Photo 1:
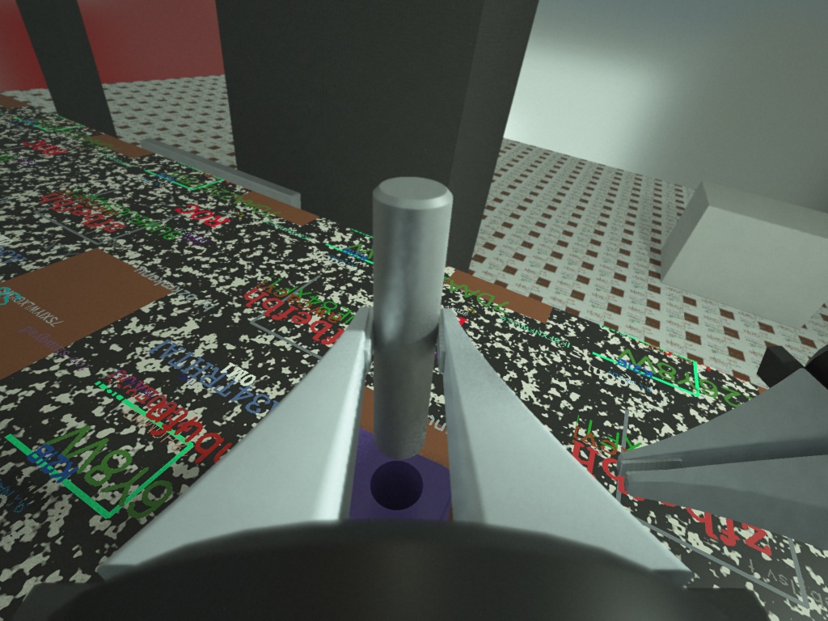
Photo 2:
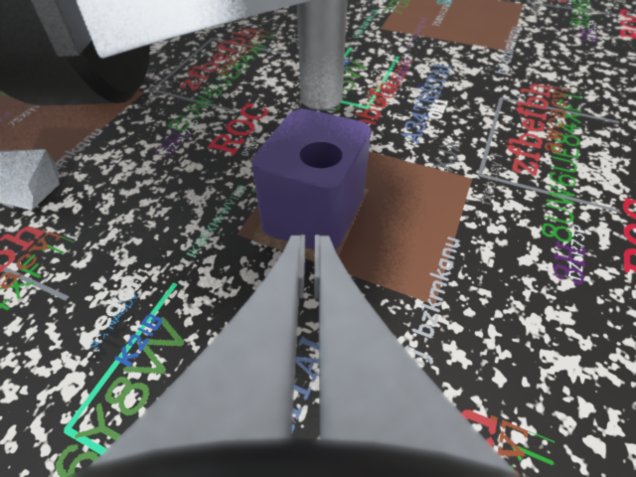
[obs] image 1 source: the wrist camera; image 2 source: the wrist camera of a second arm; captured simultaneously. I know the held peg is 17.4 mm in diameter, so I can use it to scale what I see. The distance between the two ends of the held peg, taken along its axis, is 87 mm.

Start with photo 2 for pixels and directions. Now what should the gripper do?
It's lined up and straight, so slide it straight in.
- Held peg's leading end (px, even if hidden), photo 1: (399, 439)
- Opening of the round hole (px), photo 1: (396, 484)
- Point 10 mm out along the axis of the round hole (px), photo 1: (397, 468)
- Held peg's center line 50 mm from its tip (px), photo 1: (405, 322)
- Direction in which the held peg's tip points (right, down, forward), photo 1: [-0.06, 0.81, 0.58]
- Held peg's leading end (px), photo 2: (321, 100)
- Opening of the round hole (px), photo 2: (321, 154)
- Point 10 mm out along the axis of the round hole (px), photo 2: (321, 136)
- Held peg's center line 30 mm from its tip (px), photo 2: (321, 23)
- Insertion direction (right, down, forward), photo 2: [0.00, 0.66, 0.75]
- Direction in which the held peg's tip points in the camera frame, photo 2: [0.00, 0.66, 0.75]
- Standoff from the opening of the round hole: 27.3 mm
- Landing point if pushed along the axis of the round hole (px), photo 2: (320, 154)
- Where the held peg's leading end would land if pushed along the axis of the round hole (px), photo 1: (396, 484)

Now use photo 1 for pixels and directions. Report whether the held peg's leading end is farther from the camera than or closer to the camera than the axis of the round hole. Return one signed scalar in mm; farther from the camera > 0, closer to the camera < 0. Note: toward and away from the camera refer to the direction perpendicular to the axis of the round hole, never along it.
-0.1

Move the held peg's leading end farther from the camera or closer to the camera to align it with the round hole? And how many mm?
Farther, 0.1 mm
